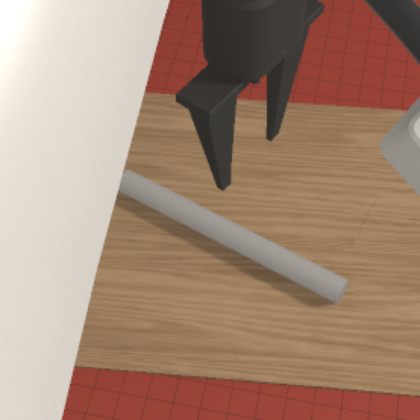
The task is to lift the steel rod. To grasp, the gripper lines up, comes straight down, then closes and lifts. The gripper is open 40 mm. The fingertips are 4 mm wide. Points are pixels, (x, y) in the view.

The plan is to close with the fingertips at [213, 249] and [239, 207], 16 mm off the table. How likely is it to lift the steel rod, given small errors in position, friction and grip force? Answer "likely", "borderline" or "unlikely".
unlikely
